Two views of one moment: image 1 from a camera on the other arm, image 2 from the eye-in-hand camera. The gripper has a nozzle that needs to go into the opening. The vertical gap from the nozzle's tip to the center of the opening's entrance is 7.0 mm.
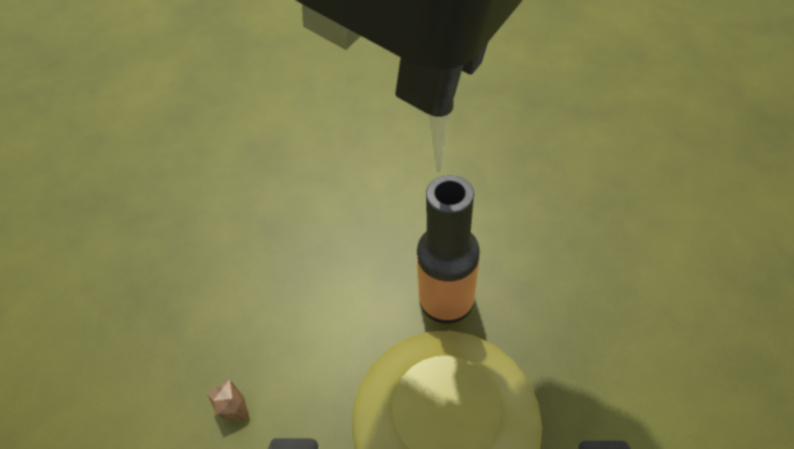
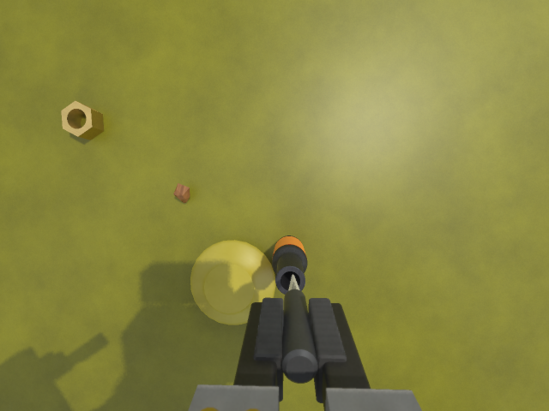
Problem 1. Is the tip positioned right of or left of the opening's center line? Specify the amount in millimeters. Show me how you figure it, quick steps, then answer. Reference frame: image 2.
Tip at (292, 275), opening at (290, 281)
Gap along the axis ≈ 7.0 mm
Pushed straight in, it lands at (292, 271)
Its miss has a component of 2.8 px right
Scale that way ≈ 1.82 px/mm
Offset = 2.8 / 1.82 = 1.5 mm
Final answer: right, 1.5 mm
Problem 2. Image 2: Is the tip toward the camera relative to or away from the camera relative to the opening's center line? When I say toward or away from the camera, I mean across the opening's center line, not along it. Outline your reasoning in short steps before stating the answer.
Image 2: tip at (292, 275), opening at (290, 281)
Image 1: tip at (438, 171), opening at (449, 192)
Let g be the gap along the axis, d the offset away from image 2's camera, and s the offset to the right in image 2
s ≈ 1.5 mm
In image 2 it looks -2.7 mm out along the axis: 0.33 g + 0.94 d - 0.02 s = -2.7
In image 1 it looks 7.2 mm out along the axis: 0.62 g - 0.33 d + 0.71 s = 7.2
Solving: g = 7.1 mm, d = -5.3 mm
Final answer: toward
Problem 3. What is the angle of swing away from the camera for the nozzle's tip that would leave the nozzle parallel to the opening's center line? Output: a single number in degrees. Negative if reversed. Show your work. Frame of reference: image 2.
Tip at (292, 275)
50 mm back along its center line: (296, 326)
If it were straight, that would be at (296, 326)
The difference has a component of 0.0 px toward the camera
At about 3.06 px/mm, that's 0.0 / 3.06 = 0.0 mm
Its rear end leans asin(0.0 / 50) = 0° that way
Final answer: 0
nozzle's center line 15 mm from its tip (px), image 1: (438, 140)
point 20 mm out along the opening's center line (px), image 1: (451, 153)
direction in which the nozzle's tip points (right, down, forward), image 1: [0.06, 0.58, 0.81]
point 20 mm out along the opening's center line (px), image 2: (291, 295)
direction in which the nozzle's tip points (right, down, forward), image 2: [0.05, -0.04, 1.00]
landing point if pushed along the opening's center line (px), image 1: (438, 184)
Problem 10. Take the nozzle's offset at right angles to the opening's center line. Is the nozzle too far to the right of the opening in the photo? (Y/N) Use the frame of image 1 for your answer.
N
